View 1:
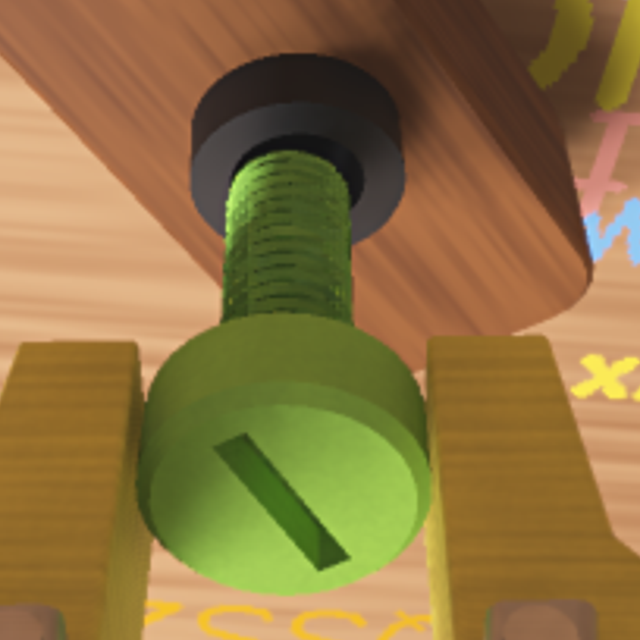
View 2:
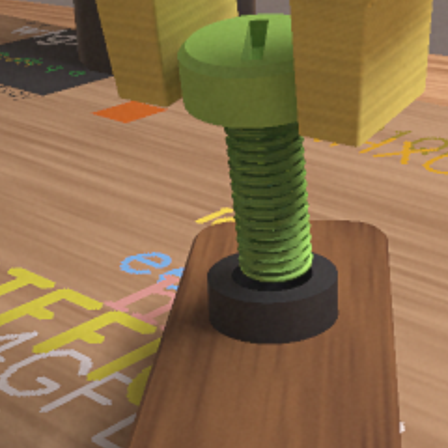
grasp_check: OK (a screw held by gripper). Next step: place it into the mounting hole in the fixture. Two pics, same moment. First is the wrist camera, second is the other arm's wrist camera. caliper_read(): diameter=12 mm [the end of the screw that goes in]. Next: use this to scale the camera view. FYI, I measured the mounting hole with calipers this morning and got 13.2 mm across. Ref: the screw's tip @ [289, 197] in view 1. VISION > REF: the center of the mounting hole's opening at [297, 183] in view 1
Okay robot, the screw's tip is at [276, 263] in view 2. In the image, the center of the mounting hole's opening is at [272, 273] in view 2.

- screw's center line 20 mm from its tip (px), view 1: [286, 339]
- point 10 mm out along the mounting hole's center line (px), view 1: [300, 259]
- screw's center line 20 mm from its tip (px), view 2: [265, 152]
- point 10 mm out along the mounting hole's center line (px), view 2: [270, 216]
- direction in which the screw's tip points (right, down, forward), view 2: [0.08, 0.86, 0.50]
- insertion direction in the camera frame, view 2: [0.03, 0.92, 0.38]
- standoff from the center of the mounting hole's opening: 2.0 mm
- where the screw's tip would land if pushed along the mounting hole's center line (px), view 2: [276, 275]
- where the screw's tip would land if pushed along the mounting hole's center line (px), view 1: [288, 182]
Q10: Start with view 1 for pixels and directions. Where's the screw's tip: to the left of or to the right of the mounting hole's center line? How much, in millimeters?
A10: 0.9 mm left
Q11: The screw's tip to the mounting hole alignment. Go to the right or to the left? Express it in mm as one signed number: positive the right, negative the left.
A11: 0.9
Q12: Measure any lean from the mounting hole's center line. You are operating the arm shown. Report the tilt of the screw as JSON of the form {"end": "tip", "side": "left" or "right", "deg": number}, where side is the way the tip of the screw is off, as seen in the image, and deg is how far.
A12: {"end": "tip", "side": "right", "deg": 2}
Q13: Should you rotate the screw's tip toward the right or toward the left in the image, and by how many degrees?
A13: Toward the left, 2°
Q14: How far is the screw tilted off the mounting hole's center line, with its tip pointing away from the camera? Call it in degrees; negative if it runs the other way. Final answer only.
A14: 8
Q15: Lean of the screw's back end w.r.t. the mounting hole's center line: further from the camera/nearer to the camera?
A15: nearer
